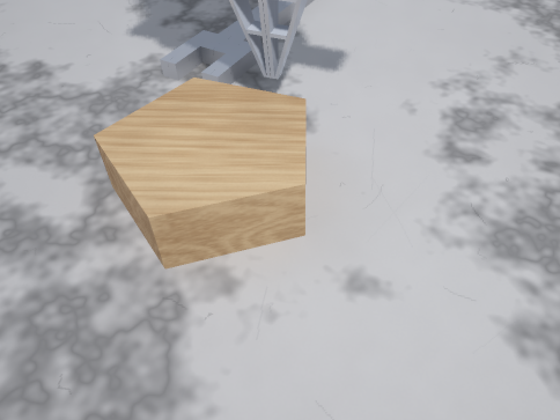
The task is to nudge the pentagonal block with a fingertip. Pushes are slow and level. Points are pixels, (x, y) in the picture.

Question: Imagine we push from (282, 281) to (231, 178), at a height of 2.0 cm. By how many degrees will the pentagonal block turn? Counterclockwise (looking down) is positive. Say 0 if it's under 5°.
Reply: 0
